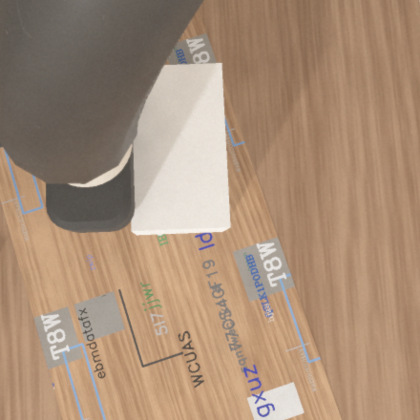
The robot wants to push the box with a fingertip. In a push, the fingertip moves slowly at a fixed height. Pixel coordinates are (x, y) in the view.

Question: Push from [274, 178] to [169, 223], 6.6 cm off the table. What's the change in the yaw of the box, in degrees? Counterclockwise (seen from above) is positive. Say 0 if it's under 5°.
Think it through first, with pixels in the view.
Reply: In the view, it goes mostly left.
The center of mass is at [177, 153]. Projected to the push's height, it's at [177, 147].
The push's line passes below the center of mass.
Pushing left, below the center of mass, turns it clockwise.
Answer: -32
